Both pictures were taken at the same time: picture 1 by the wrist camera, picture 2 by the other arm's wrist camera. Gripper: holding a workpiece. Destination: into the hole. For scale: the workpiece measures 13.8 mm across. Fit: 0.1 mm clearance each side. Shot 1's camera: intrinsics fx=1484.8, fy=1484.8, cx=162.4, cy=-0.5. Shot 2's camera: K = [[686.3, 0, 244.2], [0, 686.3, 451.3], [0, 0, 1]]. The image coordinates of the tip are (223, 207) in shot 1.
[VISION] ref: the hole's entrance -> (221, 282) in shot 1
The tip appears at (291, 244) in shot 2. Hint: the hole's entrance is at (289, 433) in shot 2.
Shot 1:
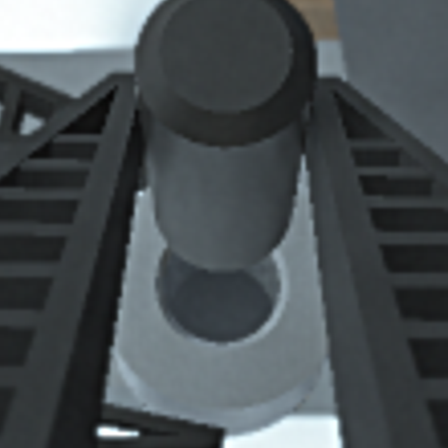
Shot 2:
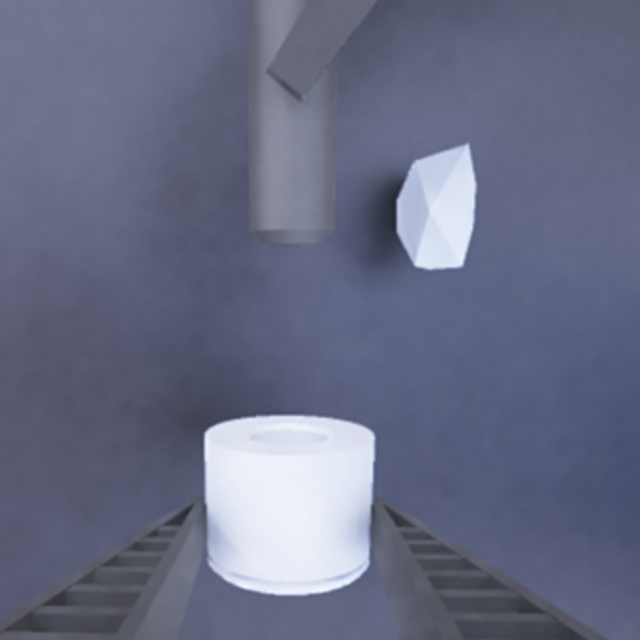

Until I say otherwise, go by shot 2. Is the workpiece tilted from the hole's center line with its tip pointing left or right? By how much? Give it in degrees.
0 degrees
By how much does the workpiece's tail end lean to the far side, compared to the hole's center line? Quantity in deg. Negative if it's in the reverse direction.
0
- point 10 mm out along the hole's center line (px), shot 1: (222, 262)
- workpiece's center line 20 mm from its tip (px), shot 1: (224, 143)
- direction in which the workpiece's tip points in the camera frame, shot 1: [0.03, 0.41, 0.91]
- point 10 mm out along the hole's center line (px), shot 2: (289, 377)
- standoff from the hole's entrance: 31.9 mm
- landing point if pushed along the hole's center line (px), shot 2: (289, 433)
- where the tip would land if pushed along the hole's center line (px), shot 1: (221, 282)
